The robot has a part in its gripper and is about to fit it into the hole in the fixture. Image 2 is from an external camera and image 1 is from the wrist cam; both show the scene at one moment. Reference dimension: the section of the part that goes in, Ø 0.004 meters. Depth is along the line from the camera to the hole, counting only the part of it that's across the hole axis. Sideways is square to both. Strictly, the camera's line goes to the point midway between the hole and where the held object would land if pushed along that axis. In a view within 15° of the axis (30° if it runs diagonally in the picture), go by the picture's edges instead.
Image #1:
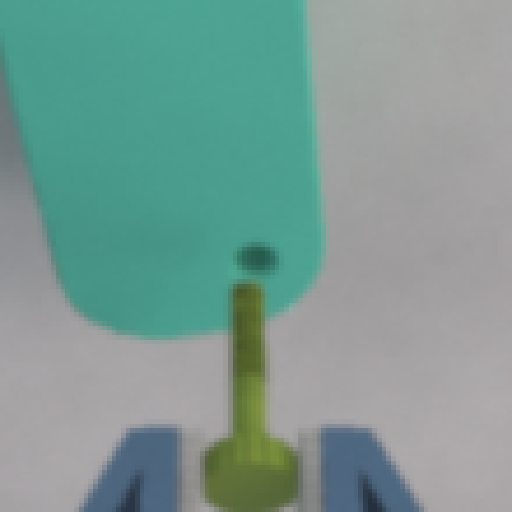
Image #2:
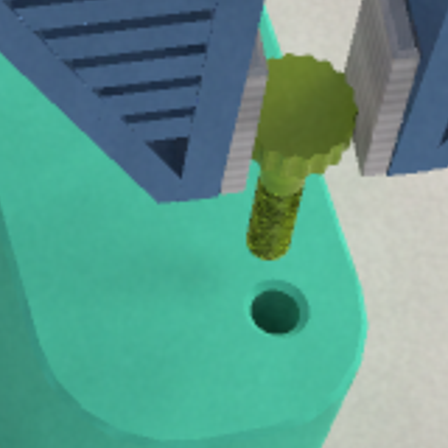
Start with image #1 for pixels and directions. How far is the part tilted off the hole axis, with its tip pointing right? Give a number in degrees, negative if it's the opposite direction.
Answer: 5
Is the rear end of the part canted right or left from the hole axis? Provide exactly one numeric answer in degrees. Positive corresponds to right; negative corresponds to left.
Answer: -5
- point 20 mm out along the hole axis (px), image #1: (274, 397)
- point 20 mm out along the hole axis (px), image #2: (319, 202)
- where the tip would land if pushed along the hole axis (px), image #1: (240, 244)
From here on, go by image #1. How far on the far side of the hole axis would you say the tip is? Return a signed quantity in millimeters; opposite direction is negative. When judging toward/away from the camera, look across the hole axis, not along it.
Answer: -3
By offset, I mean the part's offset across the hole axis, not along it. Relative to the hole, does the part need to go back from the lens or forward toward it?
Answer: Back from the lens, 3 mm.
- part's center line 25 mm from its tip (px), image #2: (297, 110)
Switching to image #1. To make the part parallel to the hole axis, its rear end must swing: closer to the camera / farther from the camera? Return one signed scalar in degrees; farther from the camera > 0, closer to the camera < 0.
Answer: -2
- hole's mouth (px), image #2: (276, 308)
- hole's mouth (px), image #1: (254, 263)
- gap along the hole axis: 7 mm
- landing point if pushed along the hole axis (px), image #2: (253, 279)
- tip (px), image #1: (247, 291)
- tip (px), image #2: (267, 241)
